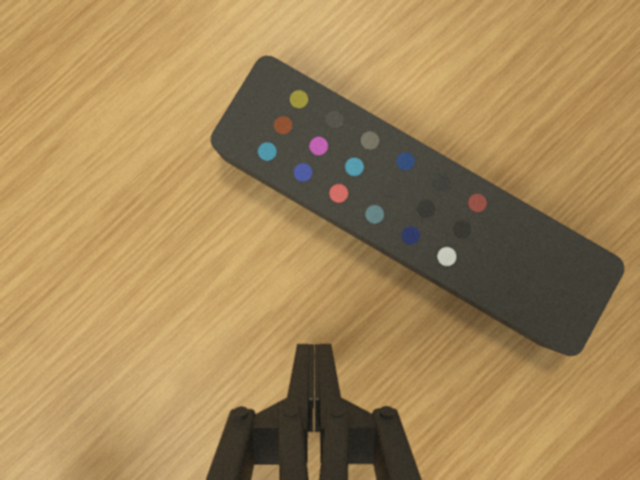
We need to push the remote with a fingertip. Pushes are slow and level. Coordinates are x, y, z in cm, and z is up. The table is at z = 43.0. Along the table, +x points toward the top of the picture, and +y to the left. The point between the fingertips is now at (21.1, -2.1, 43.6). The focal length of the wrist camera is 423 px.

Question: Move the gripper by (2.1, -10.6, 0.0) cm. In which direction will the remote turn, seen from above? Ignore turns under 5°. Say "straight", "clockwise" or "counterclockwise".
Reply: counterclockwise

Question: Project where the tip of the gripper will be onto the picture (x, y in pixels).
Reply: (574, 306)
